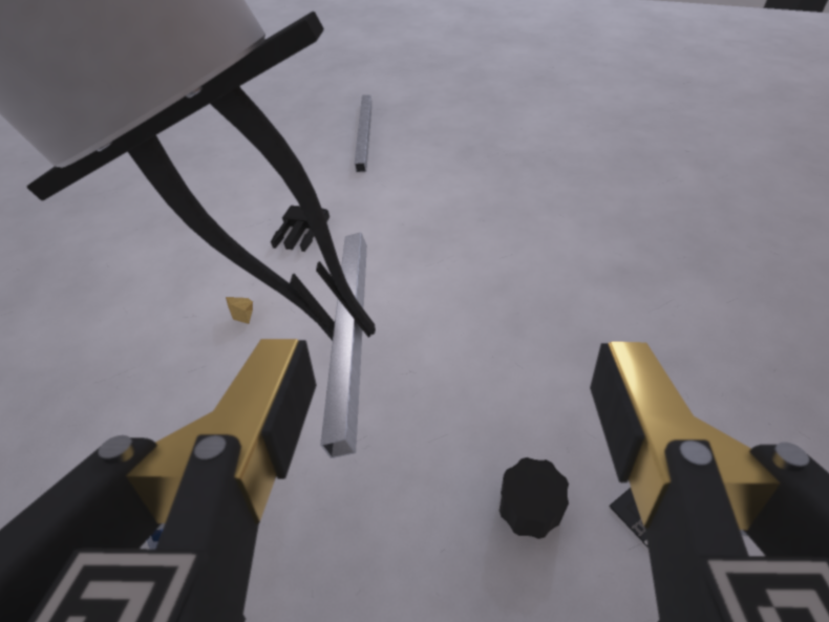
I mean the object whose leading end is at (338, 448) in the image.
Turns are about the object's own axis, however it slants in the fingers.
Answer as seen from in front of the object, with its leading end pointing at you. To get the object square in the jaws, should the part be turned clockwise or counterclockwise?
Counterclockwise

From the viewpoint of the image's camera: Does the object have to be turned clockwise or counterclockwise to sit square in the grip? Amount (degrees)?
11° counterclockwise

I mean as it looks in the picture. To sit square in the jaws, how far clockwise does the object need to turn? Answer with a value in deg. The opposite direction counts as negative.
-11
